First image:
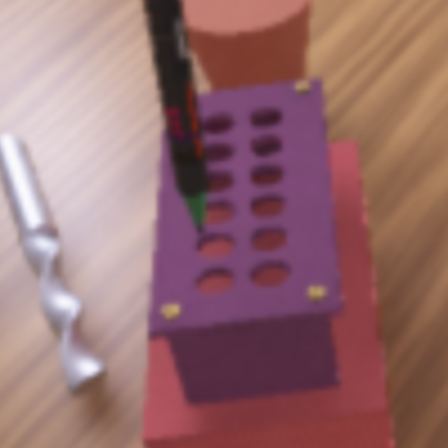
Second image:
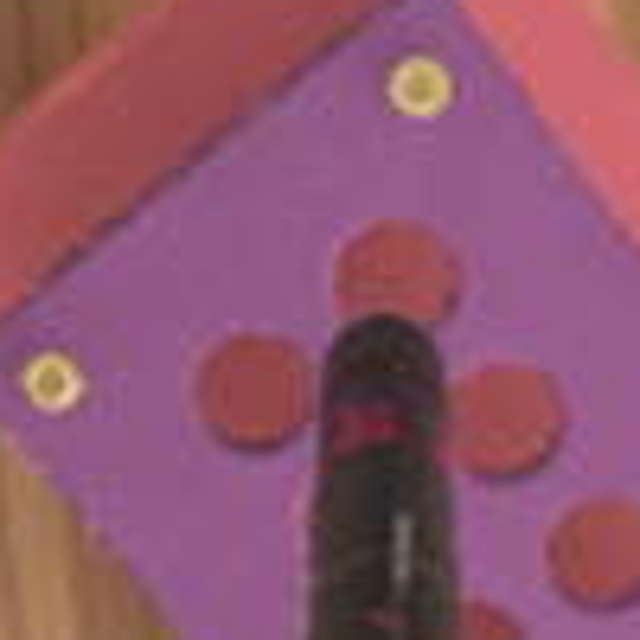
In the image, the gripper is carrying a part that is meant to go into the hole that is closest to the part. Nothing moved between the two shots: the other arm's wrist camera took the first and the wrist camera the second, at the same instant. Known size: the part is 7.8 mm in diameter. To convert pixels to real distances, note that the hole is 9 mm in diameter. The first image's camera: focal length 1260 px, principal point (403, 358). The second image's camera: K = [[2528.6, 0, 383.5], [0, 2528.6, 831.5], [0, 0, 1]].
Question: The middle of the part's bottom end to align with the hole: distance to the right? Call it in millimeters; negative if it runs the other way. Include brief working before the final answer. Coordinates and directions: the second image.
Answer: Leading end at (384, 310), hole at (393, 283)
Gap along the axis ≈ 15.3 mm
Pushed straight in, it lands at (379, 261)
Its miss has a component of 14.1 px to the left
Scale that way ≈ 13.82 px/mm
Offset = 14.1 / 13.82 = 1.0 mm
Final answer: 1.0
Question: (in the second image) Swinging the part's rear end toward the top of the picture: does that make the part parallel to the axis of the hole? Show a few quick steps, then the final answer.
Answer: Leading end at (384, 310)
50 mm back along its center line: (384, 617)
If it were straight, that would be at (405, 544)
The difference has a component of 73.2 px toward the bottom of the picture
At about 19.38 px/mm, that's 73.2 / 19.38 = 3.8 mm
Its rear end leans asin(3.8 / 50) = 4° that way, so its leading end points toward the top of the picture
Final answer: yes
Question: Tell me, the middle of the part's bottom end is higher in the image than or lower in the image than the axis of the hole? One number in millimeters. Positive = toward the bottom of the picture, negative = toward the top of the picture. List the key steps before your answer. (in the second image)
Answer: Leading end at (384, 310), hole at (393, 283)
Gap along the axis ≈ 15.3 mm
Pushed straight in, it lands at (379, 261)
Its miss has a component of 21.6 px toward the top of the picture
Scale that way ≈ 13.84 px/mm
Offset = 21.6 / 13.84 = 1.6 mm
Final answer: -1.6
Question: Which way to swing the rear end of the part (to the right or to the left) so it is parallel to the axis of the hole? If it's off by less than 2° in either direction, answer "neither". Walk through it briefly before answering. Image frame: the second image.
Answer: Leading end at (384, 310)
50 mm back along its center line: (384, 617)
If it were straight, that would be at (405, 544)
The difference has a component of 21.1 px to the left
At about 20.38 px/mm, that's 21.1 / 20.38 = 1.0 mm
Its rear end leans asin(1.0 / 50) = 1° that way, so its leading end points to the right
Final answer: neither
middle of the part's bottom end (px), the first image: (201, 235)
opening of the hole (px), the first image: (215, 280)
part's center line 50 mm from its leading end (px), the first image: (168, 34)
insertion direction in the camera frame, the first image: [0.08, 0.70, 0.71]
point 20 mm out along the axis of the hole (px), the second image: (401, 350)
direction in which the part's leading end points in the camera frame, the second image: [0.00, -0.48, 0.88]
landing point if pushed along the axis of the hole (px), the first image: (214, 285)
